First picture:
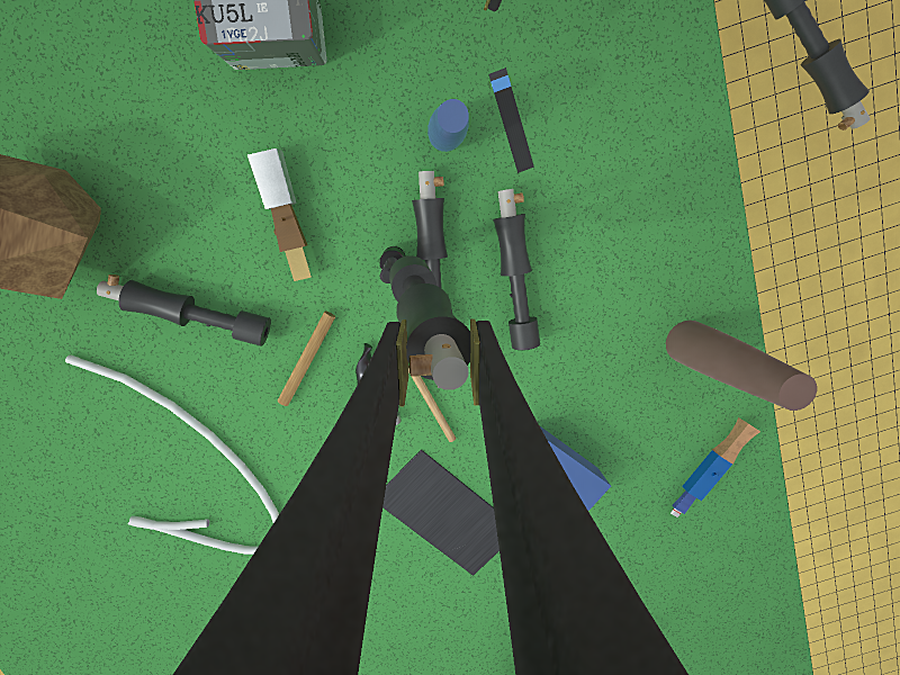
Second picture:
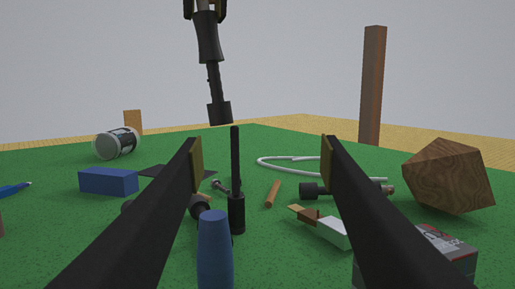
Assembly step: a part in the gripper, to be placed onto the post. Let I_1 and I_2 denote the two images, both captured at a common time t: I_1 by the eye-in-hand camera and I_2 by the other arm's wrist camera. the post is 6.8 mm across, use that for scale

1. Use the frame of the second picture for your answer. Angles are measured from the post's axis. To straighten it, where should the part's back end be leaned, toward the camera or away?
It should be leaned toward the camera.
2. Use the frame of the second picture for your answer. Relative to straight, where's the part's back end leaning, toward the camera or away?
It's leaning away from the camera.
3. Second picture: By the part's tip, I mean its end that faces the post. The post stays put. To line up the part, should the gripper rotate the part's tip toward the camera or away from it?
Rotate the tip 6° away from the camera.
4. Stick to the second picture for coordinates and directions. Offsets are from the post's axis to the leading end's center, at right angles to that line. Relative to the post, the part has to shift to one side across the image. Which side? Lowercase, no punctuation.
right
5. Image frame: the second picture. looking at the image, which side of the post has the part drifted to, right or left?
left
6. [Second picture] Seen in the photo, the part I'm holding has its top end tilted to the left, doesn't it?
Yes
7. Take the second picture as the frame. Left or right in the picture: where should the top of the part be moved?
Right
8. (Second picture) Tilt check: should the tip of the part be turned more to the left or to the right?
left
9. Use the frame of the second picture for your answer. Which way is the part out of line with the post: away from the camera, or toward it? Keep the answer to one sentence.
It is out of line toward the camera.
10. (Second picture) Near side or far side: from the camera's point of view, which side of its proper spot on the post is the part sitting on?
Near side
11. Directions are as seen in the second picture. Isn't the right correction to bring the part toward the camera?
No
